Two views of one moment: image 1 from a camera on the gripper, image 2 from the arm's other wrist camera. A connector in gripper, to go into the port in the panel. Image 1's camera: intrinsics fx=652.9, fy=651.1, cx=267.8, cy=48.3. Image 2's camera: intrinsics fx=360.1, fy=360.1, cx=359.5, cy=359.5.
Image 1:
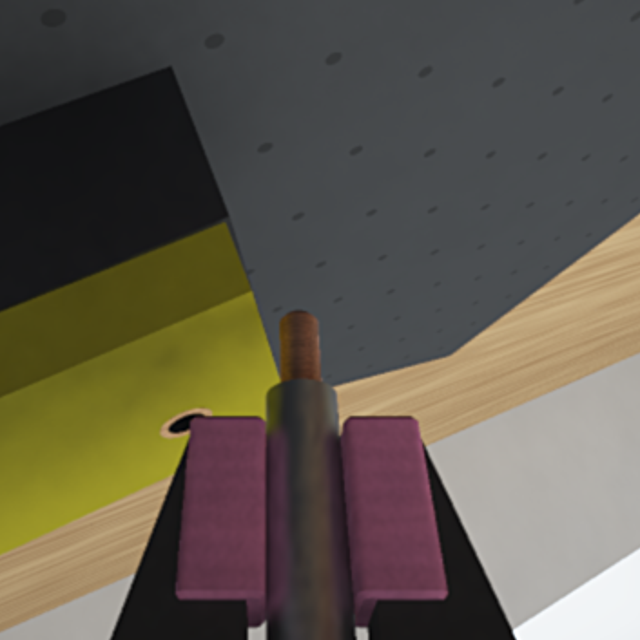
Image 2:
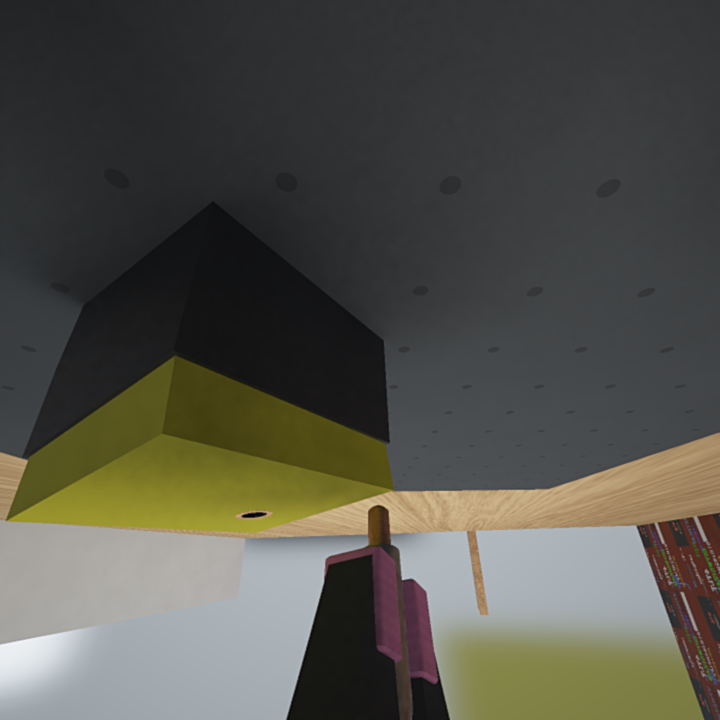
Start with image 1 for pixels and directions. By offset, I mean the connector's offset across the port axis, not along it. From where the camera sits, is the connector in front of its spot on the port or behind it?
in front
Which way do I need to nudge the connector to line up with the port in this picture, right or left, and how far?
Left, 21 mm
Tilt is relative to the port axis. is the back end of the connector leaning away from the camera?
no
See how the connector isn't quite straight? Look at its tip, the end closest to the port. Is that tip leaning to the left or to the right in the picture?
Right
